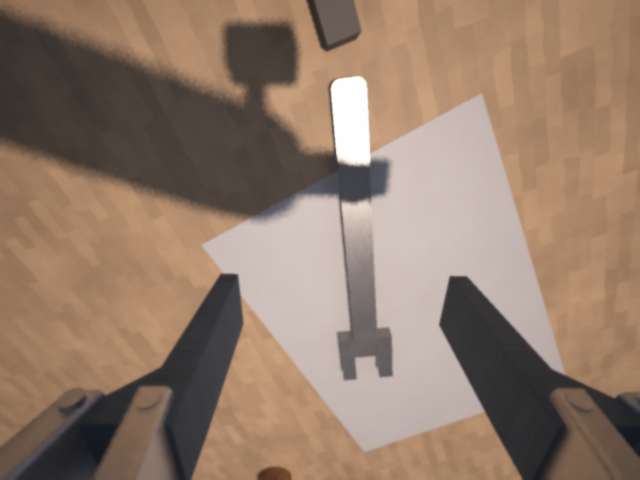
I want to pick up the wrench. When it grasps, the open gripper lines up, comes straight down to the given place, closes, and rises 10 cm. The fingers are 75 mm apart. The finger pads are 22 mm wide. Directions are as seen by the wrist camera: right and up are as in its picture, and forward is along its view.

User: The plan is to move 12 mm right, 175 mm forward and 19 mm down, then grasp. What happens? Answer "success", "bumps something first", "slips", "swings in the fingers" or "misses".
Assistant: success
